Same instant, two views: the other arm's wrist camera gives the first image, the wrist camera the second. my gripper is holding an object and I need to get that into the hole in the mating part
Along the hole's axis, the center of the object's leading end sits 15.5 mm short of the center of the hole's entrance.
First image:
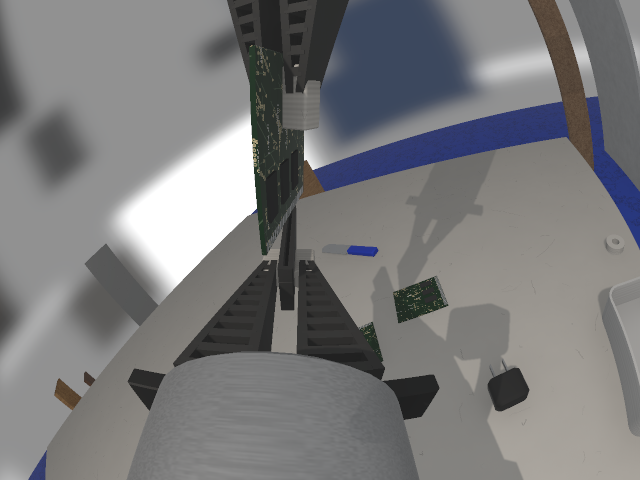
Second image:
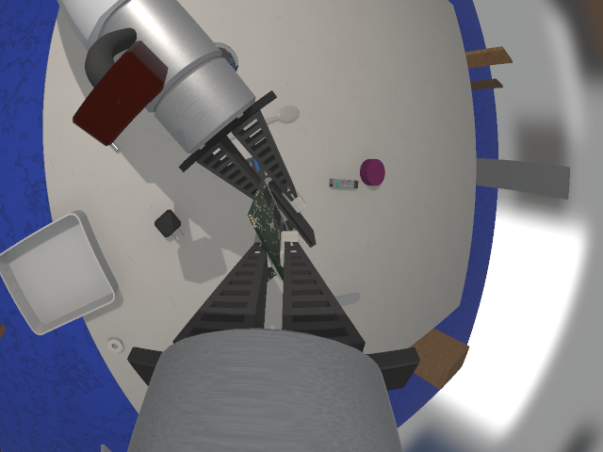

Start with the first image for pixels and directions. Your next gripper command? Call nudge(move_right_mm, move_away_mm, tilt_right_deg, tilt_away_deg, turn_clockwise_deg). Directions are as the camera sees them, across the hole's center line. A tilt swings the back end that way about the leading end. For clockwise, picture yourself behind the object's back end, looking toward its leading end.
nudge(0.5, 14.9, 0, 1, -13)
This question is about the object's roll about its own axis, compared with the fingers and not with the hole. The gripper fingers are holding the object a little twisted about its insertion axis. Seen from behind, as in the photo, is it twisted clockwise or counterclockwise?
Counterclockwise
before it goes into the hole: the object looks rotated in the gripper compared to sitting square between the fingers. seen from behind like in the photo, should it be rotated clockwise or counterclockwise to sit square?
clockwise
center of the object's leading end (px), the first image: [286, 216]
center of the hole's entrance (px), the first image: [288, 231]
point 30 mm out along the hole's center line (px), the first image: [287, 171]
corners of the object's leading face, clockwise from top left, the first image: [300, 191], [303, 192], [267, 254], [262, 254]
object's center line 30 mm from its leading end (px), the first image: [284, 144]
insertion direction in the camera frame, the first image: [-0.03, 0.84, 0.55]
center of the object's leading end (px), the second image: [279, 213]
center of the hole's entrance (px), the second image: [292, 219]
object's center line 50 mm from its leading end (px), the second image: [276, 250]
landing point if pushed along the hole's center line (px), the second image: [280, 204]
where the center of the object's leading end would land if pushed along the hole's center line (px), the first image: [287, 248]
